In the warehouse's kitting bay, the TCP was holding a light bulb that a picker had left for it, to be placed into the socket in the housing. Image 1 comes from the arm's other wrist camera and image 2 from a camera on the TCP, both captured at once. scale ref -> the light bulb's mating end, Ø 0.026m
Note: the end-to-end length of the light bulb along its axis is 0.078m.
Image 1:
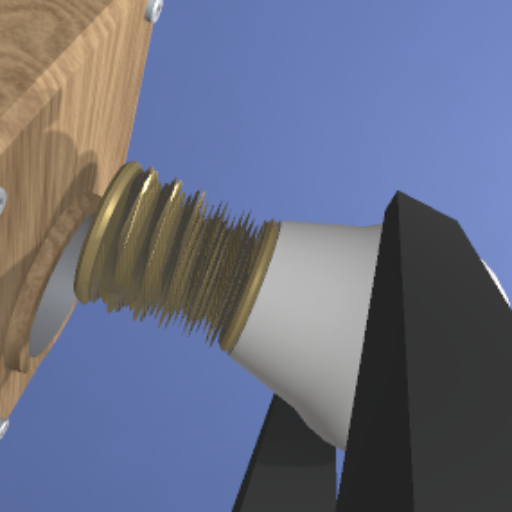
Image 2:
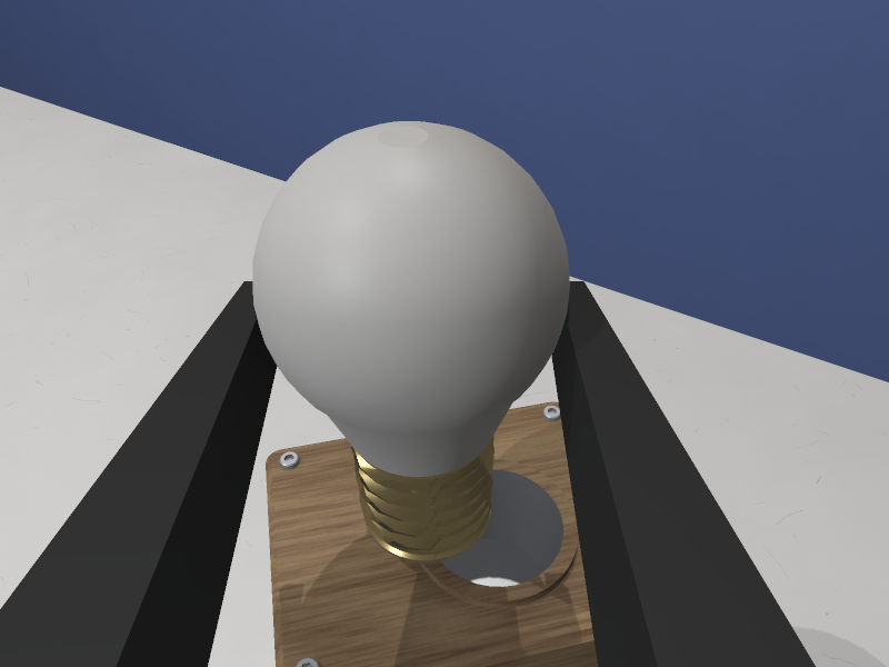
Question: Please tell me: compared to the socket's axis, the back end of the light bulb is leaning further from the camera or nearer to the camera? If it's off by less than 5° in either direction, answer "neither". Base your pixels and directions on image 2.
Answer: neither

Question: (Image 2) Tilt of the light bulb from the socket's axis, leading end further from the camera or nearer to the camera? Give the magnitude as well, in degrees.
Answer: 0.6° nearer

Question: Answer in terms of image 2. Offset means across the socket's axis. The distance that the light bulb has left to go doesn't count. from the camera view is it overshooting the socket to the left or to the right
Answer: to the left

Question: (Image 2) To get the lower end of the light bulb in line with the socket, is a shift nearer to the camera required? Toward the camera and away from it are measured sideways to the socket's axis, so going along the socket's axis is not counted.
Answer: Yes

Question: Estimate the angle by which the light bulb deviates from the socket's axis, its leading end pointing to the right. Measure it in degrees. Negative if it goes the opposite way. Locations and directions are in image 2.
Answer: 1.5

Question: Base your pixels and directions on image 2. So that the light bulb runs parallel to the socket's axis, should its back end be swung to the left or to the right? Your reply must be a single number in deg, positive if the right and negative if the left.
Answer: 1.5
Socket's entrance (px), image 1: (67, 284)
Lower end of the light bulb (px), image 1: (104, 229)
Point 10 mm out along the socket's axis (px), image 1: (124, 306)
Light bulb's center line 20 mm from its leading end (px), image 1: (221, 275)
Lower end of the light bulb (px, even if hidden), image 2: (427, 508)
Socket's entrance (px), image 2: (494, 523)
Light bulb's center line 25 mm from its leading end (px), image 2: (421, 422)
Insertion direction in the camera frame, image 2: [0.00, 0.77, 0.64]
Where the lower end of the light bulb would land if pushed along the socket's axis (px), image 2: (427, 518)
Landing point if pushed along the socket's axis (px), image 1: (84, 221)

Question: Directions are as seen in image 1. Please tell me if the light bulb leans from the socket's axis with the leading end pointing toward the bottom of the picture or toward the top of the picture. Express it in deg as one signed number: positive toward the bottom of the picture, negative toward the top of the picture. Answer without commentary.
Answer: 1.5
